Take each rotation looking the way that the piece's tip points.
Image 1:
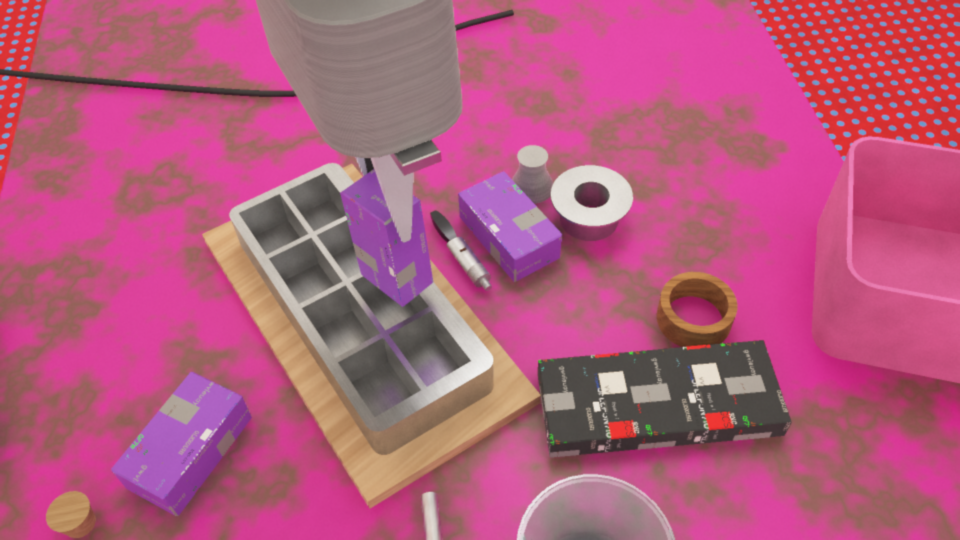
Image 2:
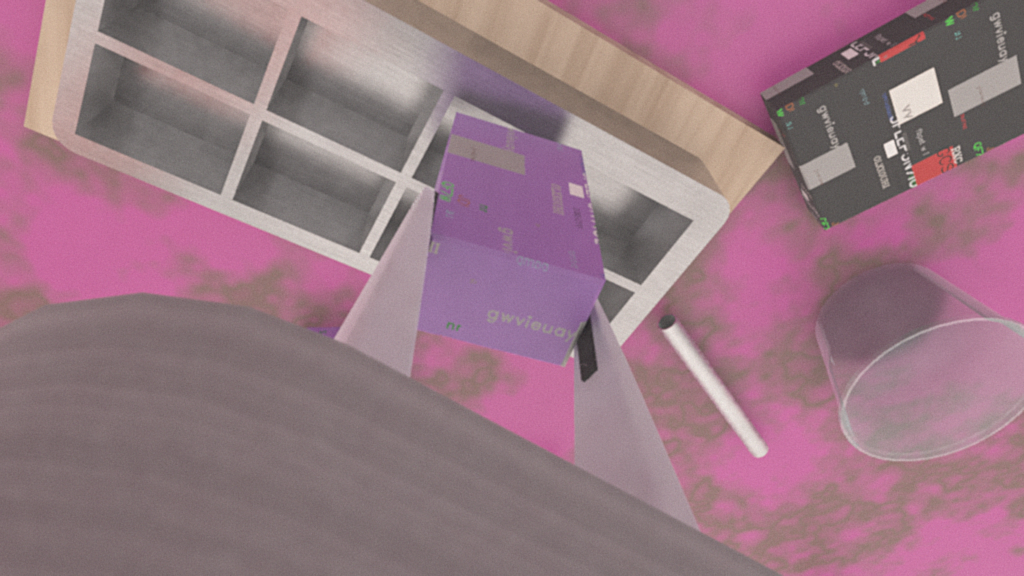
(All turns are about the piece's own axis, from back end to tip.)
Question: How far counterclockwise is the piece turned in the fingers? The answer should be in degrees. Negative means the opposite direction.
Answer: 19
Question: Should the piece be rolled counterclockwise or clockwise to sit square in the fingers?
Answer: Clockwise
